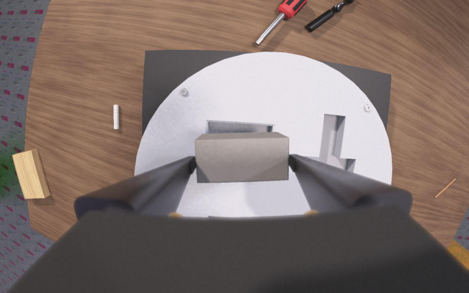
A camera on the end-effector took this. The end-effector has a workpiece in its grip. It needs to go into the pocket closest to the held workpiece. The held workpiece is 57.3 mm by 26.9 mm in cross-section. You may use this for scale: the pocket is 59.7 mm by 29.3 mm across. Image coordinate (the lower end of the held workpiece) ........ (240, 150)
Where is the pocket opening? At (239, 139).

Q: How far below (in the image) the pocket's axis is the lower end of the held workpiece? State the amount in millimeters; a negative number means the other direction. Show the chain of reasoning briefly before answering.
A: Leading end at (240, 150), pocket at (239, 139)
Gap along the axis ≈ 36.4 mm
Pushed straight in, it lands at (239, 141)
Its miss has a component of 1.3 px toward the bottom of the picture
Scale that way ≈ 1.07 px/mm
Offset = 1.3 / 1.07 = 1.2 mm
So: 1.2
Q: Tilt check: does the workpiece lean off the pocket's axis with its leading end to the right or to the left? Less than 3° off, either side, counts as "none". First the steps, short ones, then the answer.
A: Leading end at (240, 150)
30 mm back along its center line: (242, 157)
If it were straight, that would be at (241, 160)
The difference has a component of 1.0 px to the right
At about 1.55 px/mm, that's 1.0 / 1.55 = 0.6 mm
Its back end leans asin(0.6 / 30) = 1° that way, so its leading end points to the left
So: none
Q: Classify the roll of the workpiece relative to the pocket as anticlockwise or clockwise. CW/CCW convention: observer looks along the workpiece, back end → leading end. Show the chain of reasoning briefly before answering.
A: Across its leading end, its midline runs from (204, 151) to (275, 149)
Matched to the pocket, that would run from (204, 147) to (275, 152)
So it's rolled about 5° anticlockwise
So: Anticlockwise
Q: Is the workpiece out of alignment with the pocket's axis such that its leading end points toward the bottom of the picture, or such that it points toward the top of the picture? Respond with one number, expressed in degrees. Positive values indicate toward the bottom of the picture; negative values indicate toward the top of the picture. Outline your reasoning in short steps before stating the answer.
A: Leading end at (240, 150)
30 mm back along its center line: (242, 157)
If it were straight, that would be at (241, 160)
The difference has a component of 2.5 px toward the top of the picture
At about 1.5 px/mm, that's 2.5 / 1.5 = 1.7 mm
Its back end leans asin(1.7 / 30) = 3° that way, so its leading end points toward the bottom of the picture
So: 3
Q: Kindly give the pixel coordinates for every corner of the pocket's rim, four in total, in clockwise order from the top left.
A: (207, 122), (273, 126), (270, 157), (206, 153)
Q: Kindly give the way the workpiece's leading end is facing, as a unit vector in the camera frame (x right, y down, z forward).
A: [-0.02, -0.15, 0.99]
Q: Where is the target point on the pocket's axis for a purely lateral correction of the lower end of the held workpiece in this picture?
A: (240, 148)
